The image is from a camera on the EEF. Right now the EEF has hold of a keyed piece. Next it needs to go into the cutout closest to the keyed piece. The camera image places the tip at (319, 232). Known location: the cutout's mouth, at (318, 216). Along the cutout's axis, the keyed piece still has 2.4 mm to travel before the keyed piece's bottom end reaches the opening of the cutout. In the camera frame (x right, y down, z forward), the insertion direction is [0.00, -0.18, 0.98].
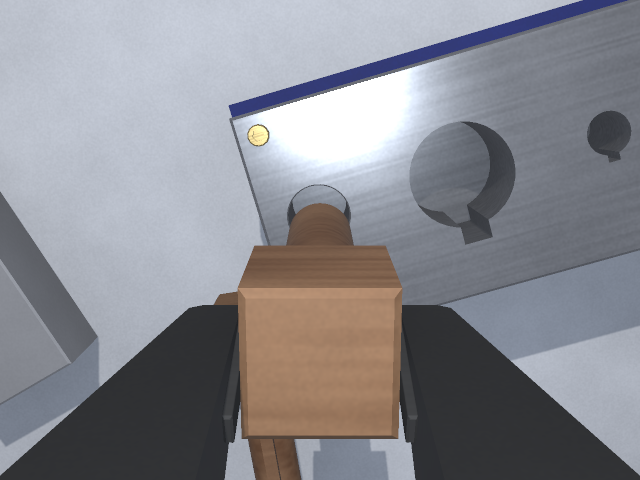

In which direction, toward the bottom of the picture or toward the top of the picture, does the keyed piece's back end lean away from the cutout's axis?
down

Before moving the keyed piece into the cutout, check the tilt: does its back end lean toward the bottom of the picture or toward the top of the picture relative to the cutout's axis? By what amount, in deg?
2 degrees down

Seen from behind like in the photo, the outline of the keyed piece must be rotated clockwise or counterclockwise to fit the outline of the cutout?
counterclockwise

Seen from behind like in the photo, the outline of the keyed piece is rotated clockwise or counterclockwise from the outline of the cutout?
clockwise

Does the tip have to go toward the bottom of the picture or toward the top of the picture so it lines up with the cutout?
up

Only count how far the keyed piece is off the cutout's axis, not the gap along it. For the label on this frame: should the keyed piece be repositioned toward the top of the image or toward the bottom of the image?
Top

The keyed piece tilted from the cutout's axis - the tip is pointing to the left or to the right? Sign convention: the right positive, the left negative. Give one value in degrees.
0

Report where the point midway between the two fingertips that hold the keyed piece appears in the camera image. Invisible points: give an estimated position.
(319, 314)

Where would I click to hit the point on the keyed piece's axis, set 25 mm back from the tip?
(319, 259)

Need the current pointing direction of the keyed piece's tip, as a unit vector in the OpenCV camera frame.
[0.00, -0.22, 0.98]

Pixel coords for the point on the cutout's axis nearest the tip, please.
(318, 217)

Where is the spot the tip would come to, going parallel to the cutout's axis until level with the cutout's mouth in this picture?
(320, 231)
